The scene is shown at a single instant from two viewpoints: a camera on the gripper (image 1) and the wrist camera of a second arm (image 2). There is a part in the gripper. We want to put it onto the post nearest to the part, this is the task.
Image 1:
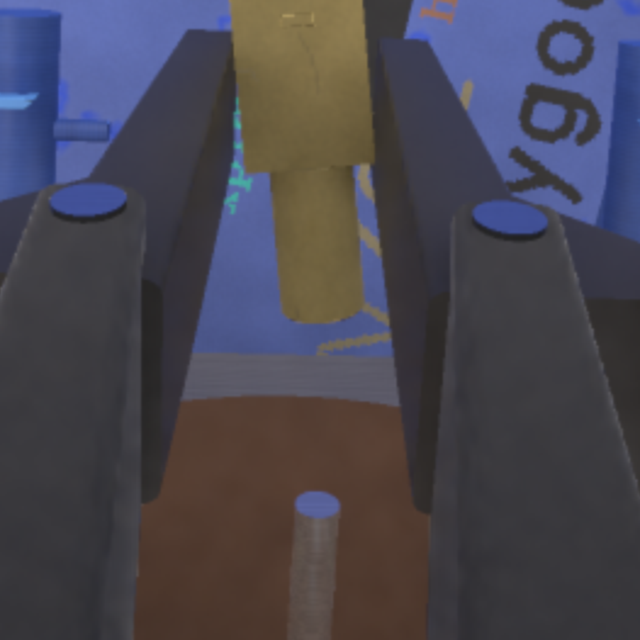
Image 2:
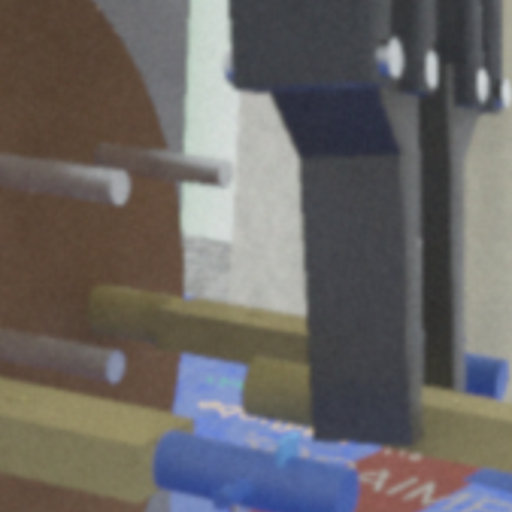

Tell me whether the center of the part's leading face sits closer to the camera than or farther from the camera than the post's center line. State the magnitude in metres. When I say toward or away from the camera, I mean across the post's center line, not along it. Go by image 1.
0.001 m closer
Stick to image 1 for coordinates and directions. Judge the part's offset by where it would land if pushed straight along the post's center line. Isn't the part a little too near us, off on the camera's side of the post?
Yes
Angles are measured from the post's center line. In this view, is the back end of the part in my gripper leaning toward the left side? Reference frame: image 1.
Yes
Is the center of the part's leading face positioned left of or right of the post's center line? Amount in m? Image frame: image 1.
0.001 m left
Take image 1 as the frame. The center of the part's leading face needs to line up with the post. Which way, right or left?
Right
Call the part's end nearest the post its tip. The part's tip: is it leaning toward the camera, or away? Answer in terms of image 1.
toward
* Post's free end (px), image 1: [317, 504]
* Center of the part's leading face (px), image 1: [323, 308]
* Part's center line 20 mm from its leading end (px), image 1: [308, 132]
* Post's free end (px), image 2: [115, 366]
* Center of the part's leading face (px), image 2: [250, 385]
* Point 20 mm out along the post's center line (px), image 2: [225, 388]
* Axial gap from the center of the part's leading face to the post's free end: 0.024 m
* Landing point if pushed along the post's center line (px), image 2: [118, 360]
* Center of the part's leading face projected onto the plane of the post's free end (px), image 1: [310, 509]
